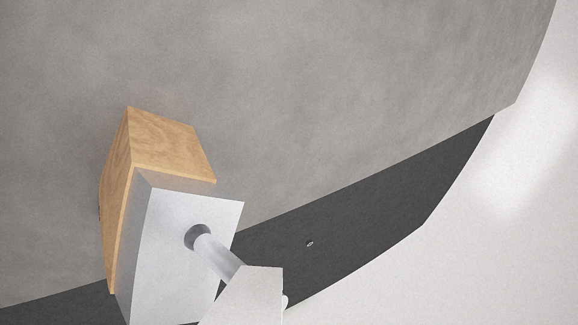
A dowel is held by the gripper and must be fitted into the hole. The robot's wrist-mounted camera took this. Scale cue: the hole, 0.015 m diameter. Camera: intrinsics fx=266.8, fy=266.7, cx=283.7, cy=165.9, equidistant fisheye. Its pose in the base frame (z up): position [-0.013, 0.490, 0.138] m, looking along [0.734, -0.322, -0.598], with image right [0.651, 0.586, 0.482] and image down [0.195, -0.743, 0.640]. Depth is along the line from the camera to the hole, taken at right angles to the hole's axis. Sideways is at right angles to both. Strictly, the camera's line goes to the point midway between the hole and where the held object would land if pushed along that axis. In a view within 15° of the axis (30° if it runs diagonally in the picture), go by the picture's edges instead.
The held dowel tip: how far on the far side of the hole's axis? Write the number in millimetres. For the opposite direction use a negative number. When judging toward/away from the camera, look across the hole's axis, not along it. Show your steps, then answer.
Leading end at (204, 244), hole at (197, 237)
Gap along the axis ≈ 5.1 mm
Pushed straight in, it lands at (199, 239)
Its miss has a component of 2.3 px to the far side
Scale that way ≈ 1.51 px/mm
Offset = 2.3 / 1.51 = 1.5 mm
Answer: 1.5
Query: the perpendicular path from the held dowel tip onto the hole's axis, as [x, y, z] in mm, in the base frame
[-1.3, 0.7, -0.3]
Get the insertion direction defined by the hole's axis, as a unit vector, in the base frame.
[0.00, -0.43, -0.90]
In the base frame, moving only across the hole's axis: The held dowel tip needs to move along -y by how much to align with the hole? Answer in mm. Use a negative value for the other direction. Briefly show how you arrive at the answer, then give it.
Move toward the bottom of the picture ≈ 0.2 mm, along [-0.59, -0.73, 0.35]
Move to the far side ≈ -1.5 mm, along [0.81, -0.53, 0.25]
y: 0.2 × -0.73 + -1.5 × -0.53 = 0.6 mm
Answer: -0.6
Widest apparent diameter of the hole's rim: 29 px
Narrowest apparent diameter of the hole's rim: 23 px
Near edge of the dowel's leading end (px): (197, 237)
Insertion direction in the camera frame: [-0.69, -0.26, 0.68]
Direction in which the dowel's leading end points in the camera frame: [-0.69, -0.26, 0.68]
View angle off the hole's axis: 40°
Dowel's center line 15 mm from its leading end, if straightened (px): (220, 259)
